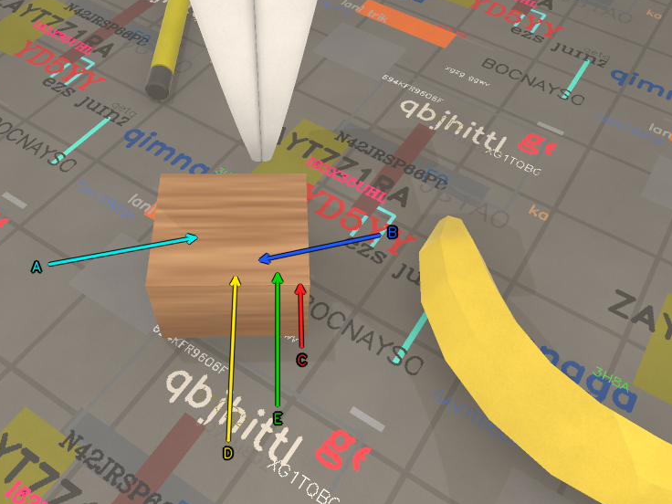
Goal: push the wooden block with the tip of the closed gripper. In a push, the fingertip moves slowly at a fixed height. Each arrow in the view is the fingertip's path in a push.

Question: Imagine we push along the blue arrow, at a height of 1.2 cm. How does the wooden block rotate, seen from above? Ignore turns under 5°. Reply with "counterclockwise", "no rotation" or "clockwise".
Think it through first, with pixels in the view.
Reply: The push goes from (379, 235) to (260, 260).
In the view, it goes mostly left.
The center of mass is at (234, 255). Projected to the push's height, it's at (235, 264).
The push's line passes through the center of mass.
Pushing left, through the center of mass, slides it with almost no turn.
Answer: no rotation
